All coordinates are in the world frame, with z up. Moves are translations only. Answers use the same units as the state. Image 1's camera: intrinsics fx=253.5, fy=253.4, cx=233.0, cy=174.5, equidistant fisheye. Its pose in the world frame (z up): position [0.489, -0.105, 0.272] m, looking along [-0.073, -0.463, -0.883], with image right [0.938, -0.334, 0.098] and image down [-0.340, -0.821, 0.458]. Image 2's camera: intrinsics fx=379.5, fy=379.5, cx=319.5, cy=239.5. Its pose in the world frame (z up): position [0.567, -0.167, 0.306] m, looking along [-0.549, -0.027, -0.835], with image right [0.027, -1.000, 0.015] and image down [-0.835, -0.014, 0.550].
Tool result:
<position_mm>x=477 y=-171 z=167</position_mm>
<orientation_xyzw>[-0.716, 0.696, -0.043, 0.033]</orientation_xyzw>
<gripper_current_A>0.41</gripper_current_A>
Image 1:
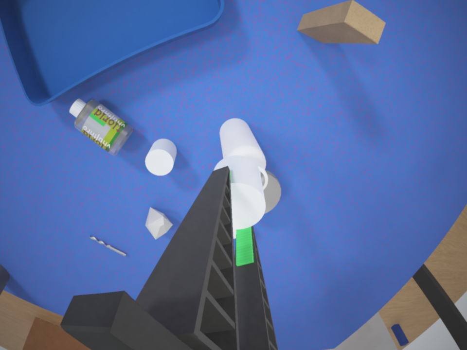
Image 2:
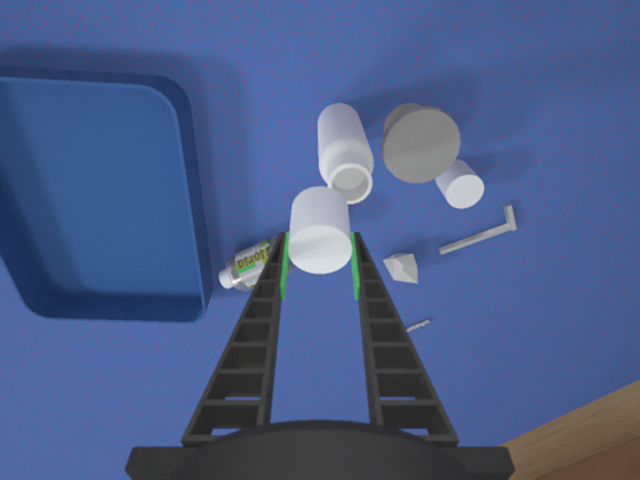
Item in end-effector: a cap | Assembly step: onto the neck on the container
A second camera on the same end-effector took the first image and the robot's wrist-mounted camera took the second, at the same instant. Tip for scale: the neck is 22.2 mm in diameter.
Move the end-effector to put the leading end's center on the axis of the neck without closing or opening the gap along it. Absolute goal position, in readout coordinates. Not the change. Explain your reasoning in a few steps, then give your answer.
Now at x=477 y=-171 z=167
Move by x=6 y=-15 z=0
x: 477 + 6 = 483
y: -171 - 15 = -186
z: 167 + 0 = 167
Final answer: x=483 y=-186 z=167
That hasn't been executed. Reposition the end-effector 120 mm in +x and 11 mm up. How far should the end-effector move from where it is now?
x=120 y=0 z=11
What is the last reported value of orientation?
[-0.716, 0.696, -0.043, 0.033]
